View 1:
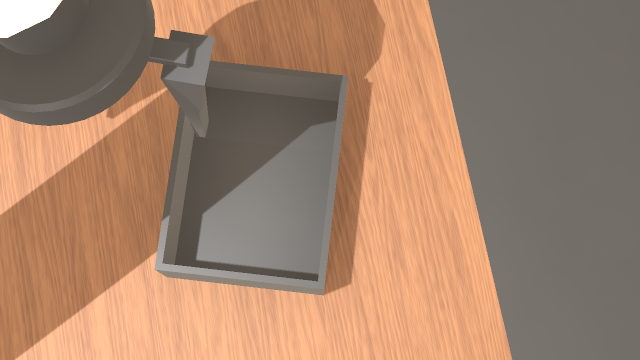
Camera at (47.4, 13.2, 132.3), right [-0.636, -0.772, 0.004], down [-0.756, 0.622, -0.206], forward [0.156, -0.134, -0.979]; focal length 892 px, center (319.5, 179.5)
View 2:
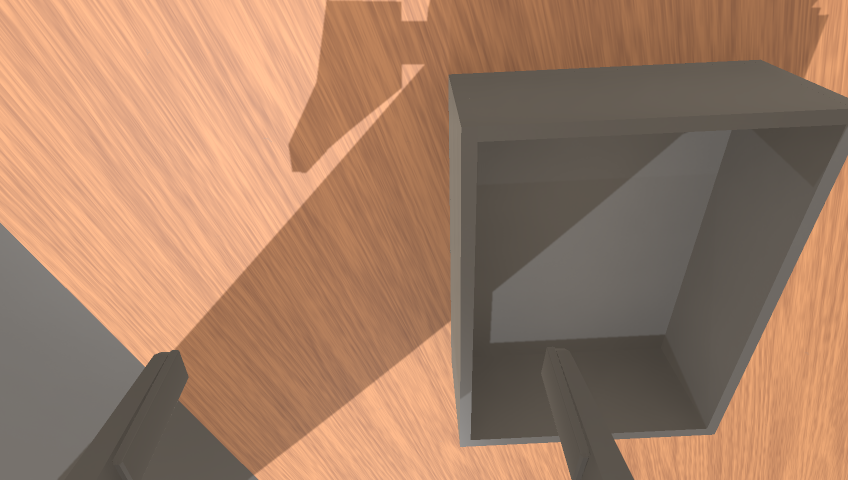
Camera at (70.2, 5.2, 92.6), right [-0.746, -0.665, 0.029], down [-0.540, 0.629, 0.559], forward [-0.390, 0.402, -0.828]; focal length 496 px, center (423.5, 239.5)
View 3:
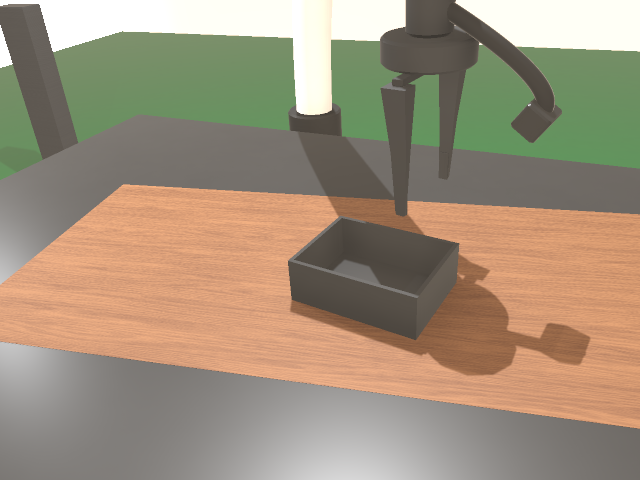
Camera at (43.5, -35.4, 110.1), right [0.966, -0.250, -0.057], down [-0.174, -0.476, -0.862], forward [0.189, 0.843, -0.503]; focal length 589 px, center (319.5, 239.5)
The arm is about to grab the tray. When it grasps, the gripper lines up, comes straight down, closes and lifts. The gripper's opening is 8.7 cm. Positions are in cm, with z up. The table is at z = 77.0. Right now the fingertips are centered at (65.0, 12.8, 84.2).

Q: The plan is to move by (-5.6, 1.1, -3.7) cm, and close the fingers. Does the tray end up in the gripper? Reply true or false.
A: true
